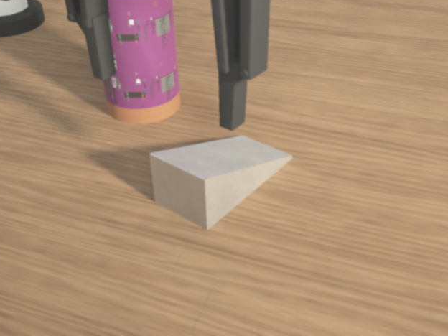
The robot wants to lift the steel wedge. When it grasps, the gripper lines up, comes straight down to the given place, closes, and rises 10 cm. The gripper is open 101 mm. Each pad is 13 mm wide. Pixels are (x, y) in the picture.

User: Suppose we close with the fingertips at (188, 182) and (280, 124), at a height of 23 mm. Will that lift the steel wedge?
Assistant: No
